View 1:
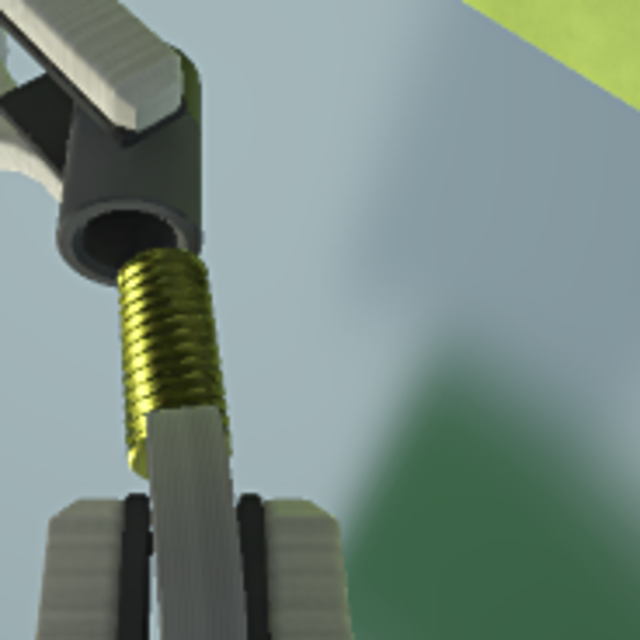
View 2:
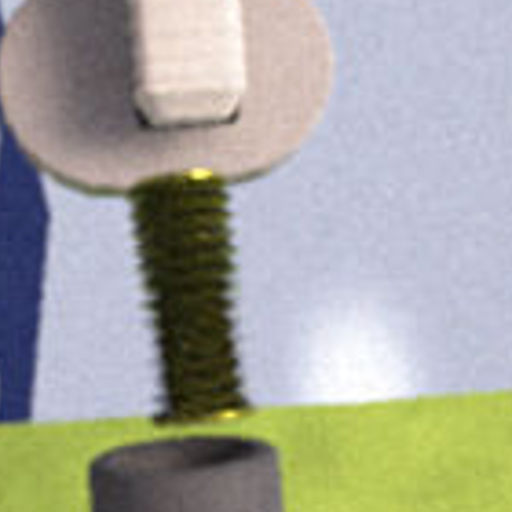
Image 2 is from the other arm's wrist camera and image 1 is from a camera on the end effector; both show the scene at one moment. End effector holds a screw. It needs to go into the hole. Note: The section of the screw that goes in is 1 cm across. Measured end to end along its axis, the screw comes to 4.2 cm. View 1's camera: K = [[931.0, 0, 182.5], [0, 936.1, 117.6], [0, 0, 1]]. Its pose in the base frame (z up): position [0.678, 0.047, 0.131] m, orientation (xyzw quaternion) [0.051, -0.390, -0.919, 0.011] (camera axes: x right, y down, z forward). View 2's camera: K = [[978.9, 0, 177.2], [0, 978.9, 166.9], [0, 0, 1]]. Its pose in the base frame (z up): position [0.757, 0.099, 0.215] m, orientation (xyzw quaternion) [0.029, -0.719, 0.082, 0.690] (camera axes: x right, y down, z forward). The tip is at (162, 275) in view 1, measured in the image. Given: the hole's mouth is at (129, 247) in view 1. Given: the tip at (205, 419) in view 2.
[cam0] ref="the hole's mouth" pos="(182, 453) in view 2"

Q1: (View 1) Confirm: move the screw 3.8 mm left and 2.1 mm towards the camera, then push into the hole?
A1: Not yet. Tilt the screw's tail end 6° left and 2° away from the camera, pivoting on its tip. Then make that move, and guide it straight in.

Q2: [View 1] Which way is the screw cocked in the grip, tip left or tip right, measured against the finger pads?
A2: left
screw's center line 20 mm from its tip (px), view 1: (179, 446)
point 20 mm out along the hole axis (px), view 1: (118, 419)
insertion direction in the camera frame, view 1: [0.01, -0.69, 0.72]
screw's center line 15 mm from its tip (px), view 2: (185, 249)
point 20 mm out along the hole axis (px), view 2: (164, 212)
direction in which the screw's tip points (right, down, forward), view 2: [0.12, 0.98, -0.19]
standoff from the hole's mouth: 1.9 mm
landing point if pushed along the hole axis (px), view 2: (206, 442)
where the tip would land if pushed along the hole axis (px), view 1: (163, 260)

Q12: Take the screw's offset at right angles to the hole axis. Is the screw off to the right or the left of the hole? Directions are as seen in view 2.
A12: It's off to the right.

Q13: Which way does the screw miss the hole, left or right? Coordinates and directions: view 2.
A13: right
